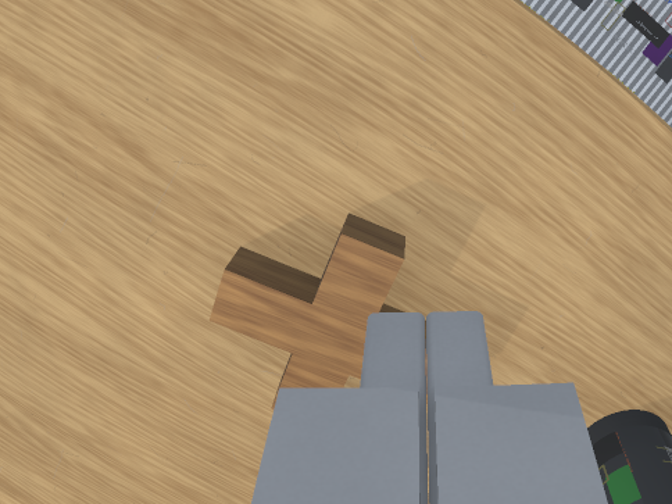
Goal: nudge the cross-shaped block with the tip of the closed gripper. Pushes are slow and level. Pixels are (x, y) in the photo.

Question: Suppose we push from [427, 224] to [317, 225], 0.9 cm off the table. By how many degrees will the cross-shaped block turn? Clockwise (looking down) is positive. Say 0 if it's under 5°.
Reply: -37

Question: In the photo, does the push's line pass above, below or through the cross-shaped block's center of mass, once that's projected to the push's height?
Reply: Above it

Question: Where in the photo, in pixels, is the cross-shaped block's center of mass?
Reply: [334, 326]

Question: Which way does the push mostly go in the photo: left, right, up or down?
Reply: left
